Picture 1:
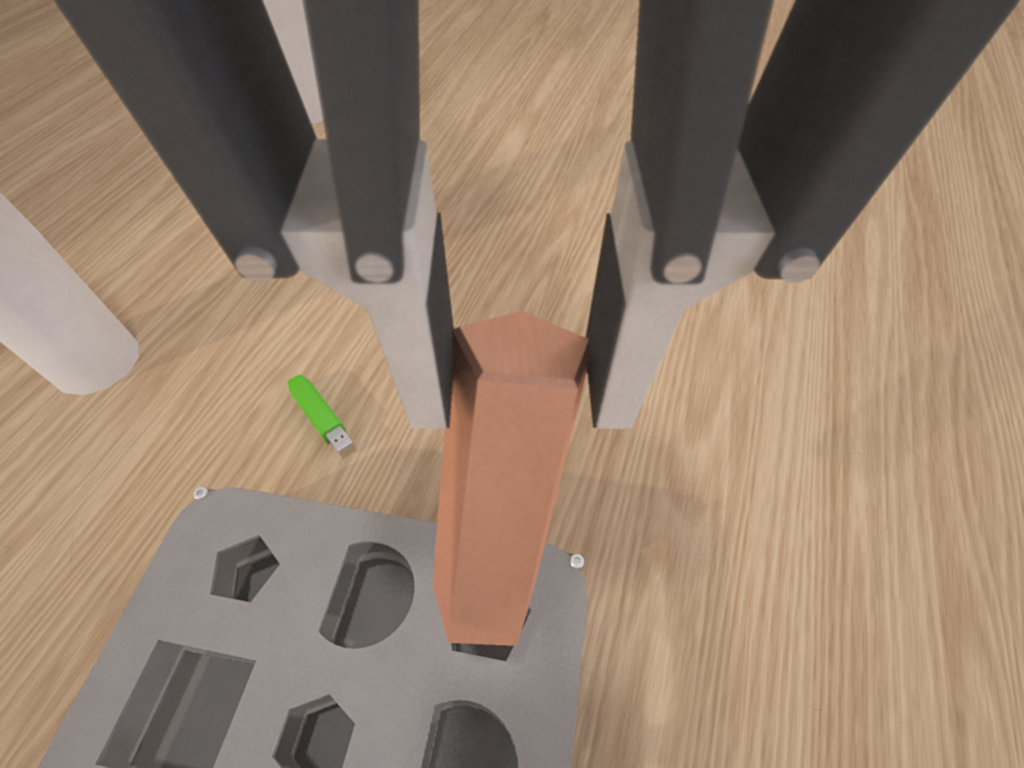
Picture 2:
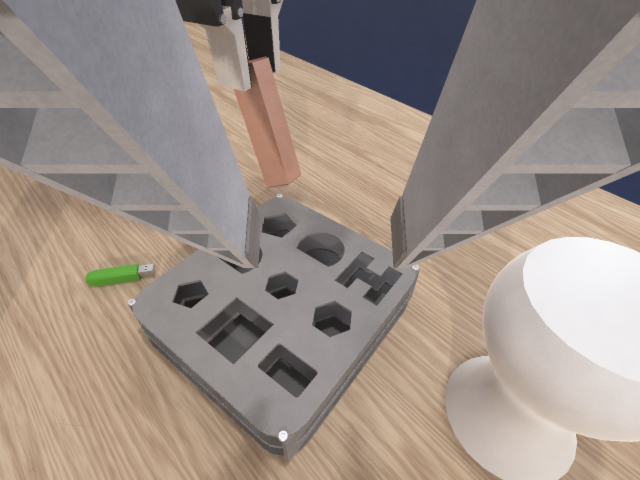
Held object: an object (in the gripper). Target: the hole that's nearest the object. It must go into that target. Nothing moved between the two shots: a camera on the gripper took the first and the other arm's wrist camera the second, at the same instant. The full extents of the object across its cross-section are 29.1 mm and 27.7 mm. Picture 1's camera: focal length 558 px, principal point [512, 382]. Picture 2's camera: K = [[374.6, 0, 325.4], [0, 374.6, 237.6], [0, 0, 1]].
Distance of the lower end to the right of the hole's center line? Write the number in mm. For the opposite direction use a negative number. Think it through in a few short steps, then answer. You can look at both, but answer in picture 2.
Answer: Lower end at [282, 180], hole at [277, 224]
Gap along the axis ≈ 49.2 mm
Pushed straight in, it lands at [286, 227]
Its miss has a component of 8.0 px to the right
Scale that way ≈ 1.16 px/mm
Offset = 8.0 / 1.16 = 6.9 mm
Answer: 6.9
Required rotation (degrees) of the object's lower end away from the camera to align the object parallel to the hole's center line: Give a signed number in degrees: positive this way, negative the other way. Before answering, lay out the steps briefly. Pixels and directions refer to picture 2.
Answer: If it were straight, the object would be seen about 54° from end-on
It's seen about 72° from end-on
Its back end leans 72 - 54 = 18° further from the camera, so its lower end points nearer to the camera
Answer: 18
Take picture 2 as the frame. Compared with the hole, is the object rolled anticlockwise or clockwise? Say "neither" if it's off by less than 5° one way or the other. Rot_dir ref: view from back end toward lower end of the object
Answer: Anticlockwise
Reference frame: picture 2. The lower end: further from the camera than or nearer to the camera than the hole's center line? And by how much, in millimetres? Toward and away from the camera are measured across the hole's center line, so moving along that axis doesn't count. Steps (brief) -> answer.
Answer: Picture 2: lower end at [282, 180], hole at [277, 224]
Picture 1: lower end at [482, 604], hole at [486, 615]
Let g be the gap along the axis, d the offset away from picture 2's camera, and s the offset to the right in picture 2
s ≈ 6.9 mm
In picture 2 it looks 33.7 mm out along the axis: 0.74 g + 0.68 d - 0.01 s = 33.7
In picture 1 it looks -0.6 mm across the axis (right is positive): 0.91 d + 0.42 s = -0.6
Solving: g = 49.2 mm, d = -3.8 mm
Answer: 3.8 mm nearer
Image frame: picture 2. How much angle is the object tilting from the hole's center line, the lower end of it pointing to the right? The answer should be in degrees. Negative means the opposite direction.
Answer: 12
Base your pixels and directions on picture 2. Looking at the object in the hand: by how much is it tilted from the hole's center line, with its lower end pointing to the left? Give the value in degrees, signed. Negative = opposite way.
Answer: -12
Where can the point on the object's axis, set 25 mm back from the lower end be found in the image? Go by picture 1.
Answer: [492, 546]
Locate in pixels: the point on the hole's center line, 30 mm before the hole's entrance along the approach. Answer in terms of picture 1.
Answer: [483, 593]
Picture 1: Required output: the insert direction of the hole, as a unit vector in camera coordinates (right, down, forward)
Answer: [0.00, 0.57, 0.82]
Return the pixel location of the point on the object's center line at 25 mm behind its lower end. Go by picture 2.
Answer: [272, 149]
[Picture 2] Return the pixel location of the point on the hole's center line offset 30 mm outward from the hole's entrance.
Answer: [275, 197]
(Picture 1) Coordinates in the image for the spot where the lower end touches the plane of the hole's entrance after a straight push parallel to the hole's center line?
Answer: [488, 639]
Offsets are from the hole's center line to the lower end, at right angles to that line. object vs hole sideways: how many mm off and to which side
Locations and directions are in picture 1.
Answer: 0.9 mm, right
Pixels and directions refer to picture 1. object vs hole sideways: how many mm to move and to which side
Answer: 0.9 mm, left
